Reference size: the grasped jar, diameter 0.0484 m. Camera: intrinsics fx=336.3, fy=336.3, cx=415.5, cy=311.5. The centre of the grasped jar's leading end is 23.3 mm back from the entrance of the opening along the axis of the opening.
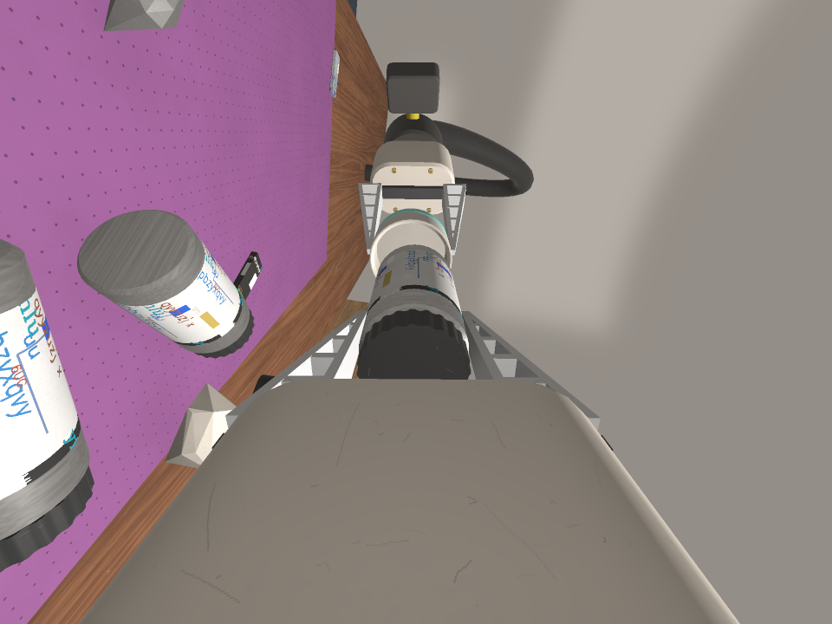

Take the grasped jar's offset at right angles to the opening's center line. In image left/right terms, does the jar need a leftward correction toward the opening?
Yes
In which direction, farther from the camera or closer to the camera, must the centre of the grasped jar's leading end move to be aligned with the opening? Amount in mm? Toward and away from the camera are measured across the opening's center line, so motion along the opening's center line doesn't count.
closer, 4.3 mm
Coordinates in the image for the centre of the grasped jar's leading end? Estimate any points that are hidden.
(414, 279)
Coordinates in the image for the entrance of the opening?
(410, 260)
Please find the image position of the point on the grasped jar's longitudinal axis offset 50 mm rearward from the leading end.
(414, 318)
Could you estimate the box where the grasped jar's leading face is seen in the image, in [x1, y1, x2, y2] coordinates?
[380, 247, 448, 309]
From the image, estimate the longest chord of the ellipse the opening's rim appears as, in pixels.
74 px
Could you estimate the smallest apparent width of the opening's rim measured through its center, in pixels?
69 px
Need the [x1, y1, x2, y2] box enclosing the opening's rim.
[374, 224, 447, 293]
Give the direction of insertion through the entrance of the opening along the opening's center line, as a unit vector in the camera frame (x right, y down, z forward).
[0.00, -0.48, 0.88]
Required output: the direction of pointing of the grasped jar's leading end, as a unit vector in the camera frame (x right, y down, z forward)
[0.00, -0.48, 0.88]
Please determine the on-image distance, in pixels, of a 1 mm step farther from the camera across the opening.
1.4
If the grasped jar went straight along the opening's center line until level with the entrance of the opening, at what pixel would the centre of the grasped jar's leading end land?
(414, 266)
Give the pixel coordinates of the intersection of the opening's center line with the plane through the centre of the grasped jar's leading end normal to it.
(410, 273)
